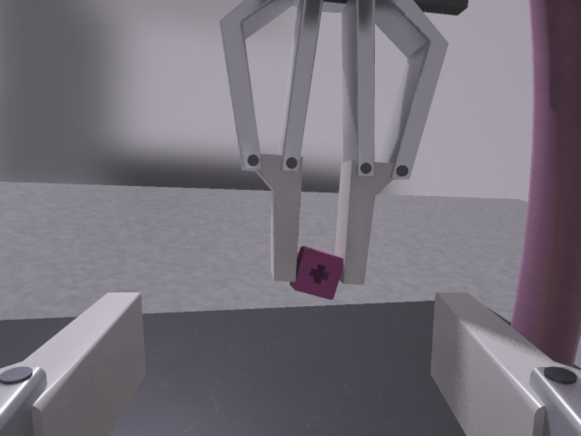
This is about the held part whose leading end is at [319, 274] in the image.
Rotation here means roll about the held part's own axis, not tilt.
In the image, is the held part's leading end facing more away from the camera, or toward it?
toward
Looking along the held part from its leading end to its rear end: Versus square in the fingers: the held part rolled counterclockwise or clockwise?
clockwise
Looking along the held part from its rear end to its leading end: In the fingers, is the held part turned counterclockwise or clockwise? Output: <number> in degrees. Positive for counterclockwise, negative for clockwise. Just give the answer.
13
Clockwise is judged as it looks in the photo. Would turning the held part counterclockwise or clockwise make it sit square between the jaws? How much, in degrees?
counterclockwise, 13°
